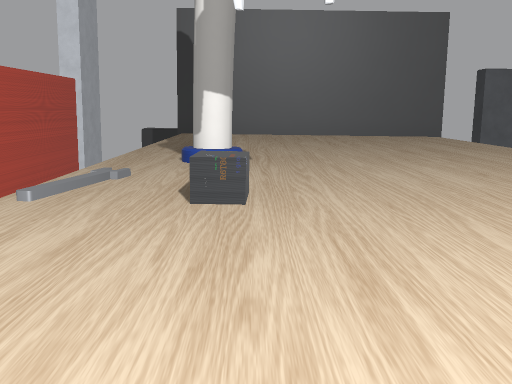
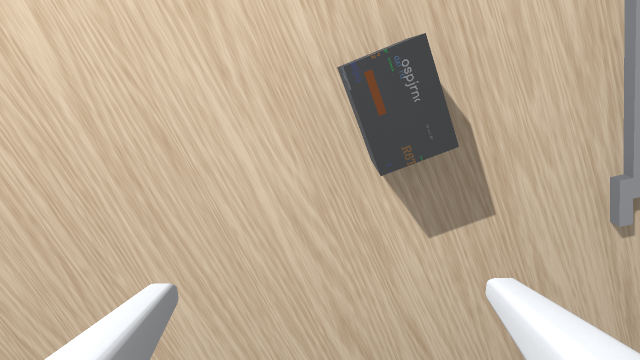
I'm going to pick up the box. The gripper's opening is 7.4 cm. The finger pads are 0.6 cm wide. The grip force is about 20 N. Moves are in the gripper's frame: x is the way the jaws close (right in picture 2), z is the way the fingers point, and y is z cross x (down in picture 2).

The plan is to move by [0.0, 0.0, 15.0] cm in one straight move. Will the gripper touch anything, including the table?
Yes

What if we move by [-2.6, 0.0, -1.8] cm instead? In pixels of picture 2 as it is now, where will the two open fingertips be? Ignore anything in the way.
[9, 349] and [392, 342]

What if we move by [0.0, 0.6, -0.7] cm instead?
[170, 331] and [495, 325]

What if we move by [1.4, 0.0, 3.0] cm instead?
[256, 238] and [490, 234]

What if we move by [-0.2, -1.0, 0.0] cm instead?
[163, 256] and [481, 251]
